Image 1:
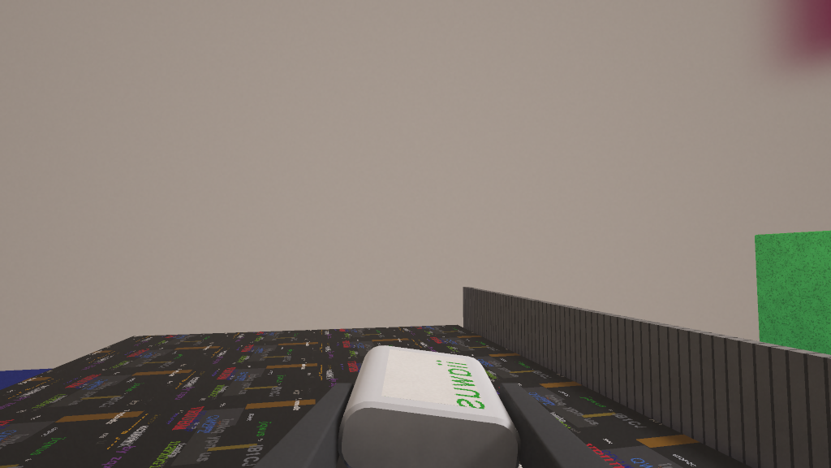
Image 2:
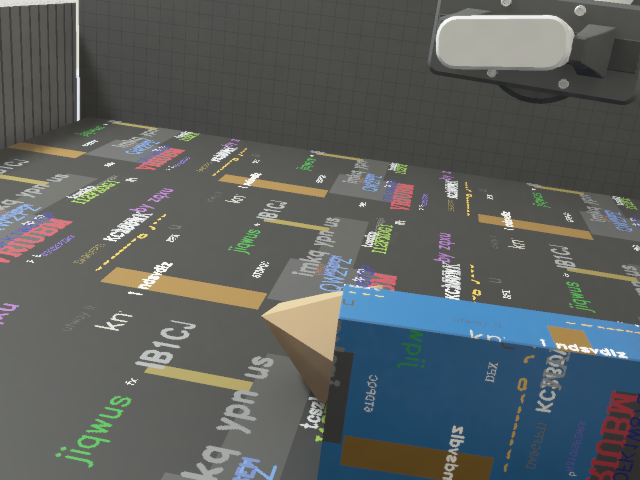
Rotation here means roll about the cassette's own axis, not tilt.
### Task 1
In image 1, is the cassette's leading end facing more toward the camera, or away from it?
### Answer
Away
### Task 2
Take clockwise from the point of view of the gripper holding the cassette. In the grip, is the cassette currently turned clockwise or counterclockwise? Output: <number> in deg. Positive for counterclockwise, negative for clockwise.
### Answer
-8
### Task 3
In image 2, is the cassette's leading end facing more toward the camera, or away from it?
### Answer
Toward
